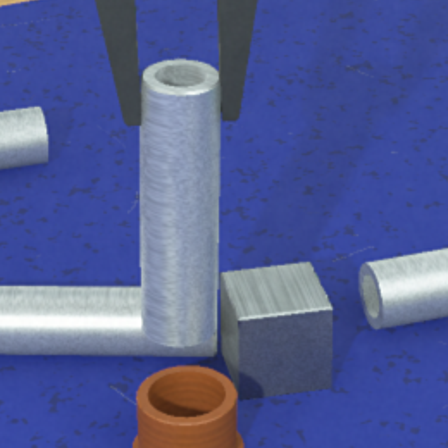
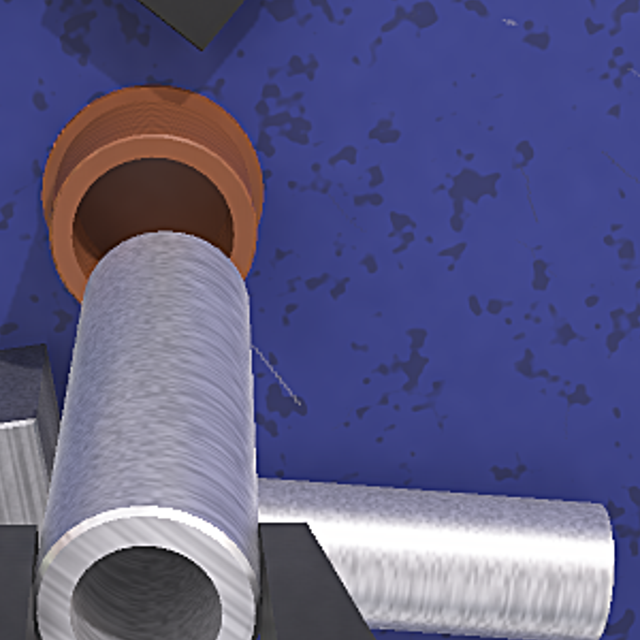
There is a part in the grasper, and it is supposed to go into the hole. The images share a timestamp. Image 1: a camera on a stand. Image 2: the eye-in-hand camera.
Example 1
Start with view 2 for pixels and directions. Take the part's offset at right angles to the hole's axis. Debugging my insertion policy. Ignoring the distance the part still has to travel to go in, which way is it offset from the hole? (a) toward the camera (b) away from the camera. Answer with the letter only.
b
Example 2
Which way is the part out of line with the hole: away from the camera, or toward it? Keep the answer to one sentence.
It is out of line away from the camera.
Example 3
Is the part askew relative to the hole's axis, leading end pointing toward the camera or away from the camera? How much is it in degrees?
Toward, 1°
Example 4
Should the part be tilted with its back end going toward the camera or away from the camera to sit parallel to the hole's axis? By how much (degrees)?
Toward, 1°
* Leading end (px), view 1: (178, 325)
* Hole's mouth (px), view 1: (186, 393)
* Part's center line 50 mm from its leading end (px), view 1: (180, 178)
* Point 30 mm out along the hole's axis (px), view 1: (184, 310)
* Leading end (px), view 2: (165, 310)
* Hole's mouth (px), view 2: (153, 235)
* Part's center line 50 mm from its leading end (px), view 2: (155, 469)
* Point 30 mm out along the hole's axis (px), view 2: (153, 307)
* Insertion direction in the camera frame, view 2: [0.02, -0.37, 0.93]
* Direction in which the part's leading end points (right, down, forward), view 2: [0.05, -0.38, 0.92]
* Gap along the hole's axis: 22.4 mm
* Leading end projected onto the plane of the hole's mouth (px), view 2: (164, 257)
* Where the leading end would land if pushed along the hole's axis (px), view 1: (180, 387)
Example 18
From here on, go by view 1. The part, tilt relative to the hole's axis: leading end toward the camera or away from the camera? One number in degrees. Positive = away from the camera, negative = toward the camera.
-1
